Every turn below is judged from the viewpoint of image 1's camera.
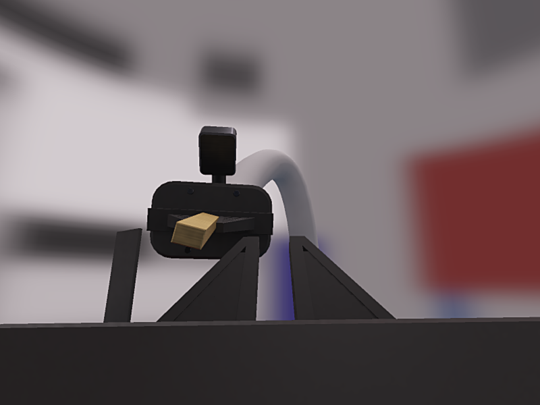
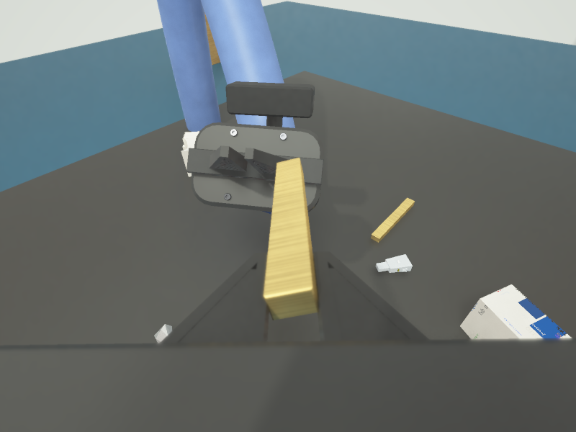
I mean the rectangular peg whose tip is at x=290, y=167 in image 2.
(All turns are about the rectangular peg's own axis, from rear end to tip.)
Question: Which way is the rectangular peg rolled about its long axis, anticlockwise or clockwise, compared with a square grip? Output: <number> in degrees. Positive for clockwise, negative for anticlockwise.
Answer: 12.8
